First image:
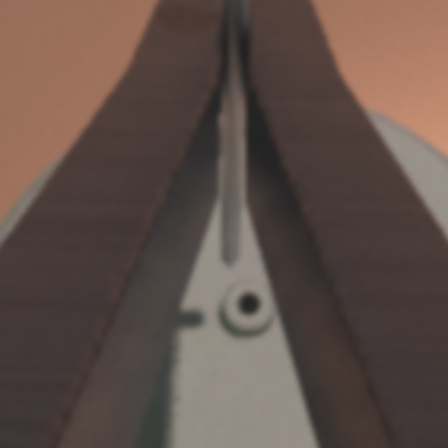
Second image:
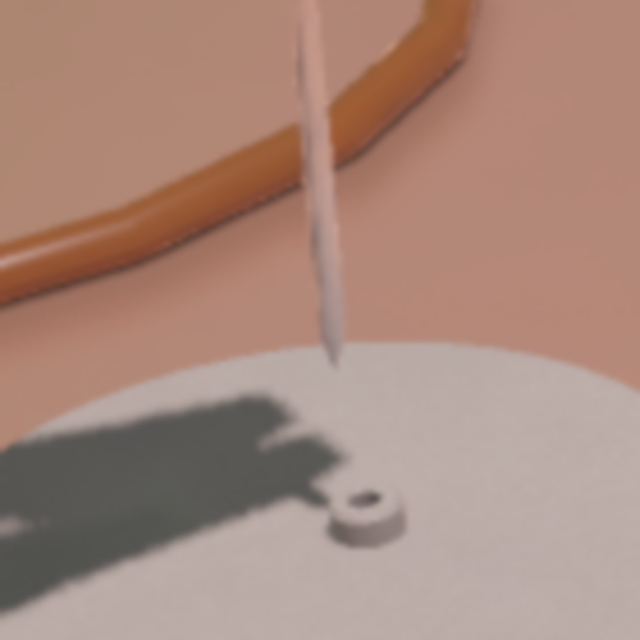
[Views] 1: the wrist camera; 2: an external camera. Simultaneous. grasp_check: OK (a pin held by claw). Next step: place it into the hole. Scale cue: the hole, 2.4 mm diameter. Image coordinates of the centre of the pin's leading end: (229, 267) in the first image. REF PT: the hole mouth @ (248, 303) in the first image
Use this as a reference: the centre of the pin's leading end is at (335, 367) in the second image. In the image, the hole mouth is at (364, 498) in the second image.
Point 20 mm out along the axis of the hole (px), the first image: (246, 233)
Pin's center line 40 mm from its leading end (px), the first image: (234, 66)
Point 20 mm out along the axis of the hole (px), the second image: (322, 253)
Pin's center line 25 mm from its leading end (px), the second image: (307, 47)
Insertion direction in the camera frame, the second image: [0.04, 0.81, 0.59]
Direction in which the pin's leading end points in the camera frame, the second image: [-0.03, 0.82, 0.57]
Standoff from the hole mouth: 9.9 mm
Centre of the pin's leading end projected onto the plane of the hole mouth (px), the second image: (356, 487)
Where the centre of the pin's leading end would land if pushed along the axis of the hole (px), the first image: (231, 300)
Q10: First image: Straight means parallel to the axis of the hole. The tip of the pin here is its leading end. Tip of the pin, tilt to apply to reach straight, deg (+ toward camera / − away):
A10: -4°
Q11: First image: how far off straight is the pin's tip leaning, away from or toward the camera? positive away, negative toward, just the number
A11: -4°
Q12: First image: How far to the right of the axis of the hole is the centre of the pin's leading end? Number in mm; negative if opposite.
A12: -1.7
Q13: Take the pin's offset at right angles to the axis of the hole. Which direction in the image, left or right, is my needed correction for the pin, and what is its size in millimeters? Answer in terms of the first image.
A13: Right, 1.7 mm
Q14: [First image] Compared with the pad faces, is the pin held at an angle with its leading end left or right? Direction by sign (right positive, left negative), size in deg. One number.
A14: 0
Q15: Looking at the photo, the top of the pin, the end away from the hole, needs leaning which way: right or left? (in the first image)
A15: left
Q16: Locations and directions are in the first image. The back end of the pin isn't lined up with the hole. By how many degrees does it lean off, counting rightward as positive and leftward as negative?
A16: +2°
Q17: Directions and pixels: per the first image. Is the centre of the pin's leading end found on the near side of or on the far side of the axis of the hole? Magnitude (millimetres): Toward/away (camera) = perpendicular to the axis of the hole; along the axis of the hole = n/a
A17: Far side, 0.4 mm
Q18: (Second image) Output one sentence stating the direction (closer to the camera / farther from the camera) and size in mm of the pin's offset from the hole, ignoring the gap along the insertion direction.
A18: The pin is 1.7 mm farther from the camera.
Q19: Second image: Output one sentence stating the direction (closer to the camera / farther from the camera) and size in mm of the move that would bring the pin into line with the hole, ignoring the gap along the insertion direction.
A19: Move it 1.7 mm closer to the camera.
